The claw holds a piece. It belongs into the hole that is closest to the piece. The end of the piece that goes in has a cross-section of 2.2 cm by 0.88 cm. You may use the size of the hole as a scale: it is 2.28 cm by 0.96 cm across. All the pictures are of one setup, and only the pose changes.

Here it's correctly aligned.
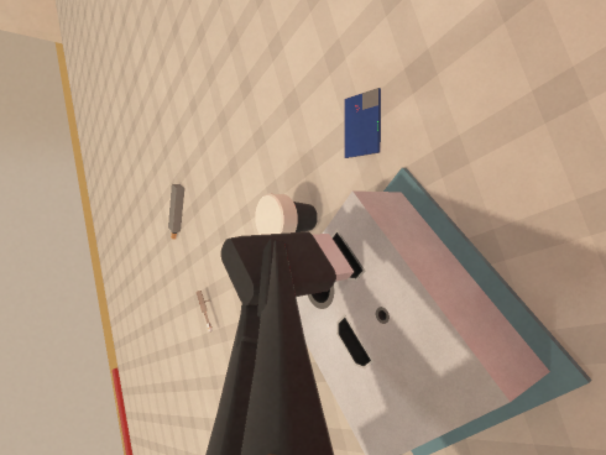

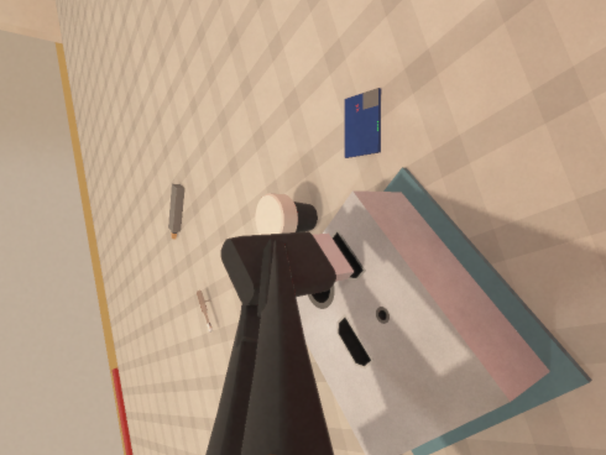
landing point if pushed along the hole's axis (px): (344, 257)

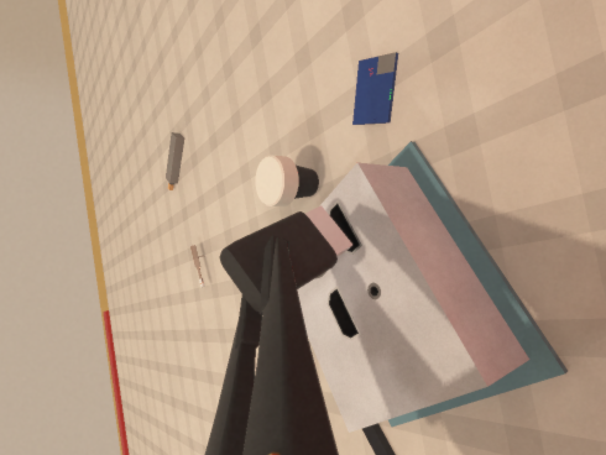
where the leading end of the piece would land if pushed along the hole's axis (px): (342, 229)
